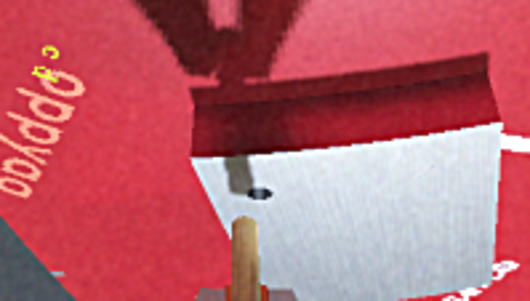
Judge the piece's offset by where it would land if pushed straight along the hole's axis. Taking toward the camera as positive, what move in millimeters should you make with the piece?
1.7 mm
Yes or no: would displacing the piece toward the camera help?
Yes
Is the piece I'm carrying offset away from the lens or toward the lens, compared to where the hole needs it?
It's offset away from the lens.
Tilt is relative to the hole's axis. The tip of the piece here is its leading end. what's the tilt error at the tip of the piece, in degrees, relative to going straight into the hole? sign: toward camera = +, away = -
-23°
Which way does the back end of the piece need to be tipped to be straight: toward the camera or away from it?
The back end needs to be tipped away from the camera.
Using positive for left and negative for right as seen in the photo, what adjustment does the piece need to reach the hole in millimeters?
-2.3 mm
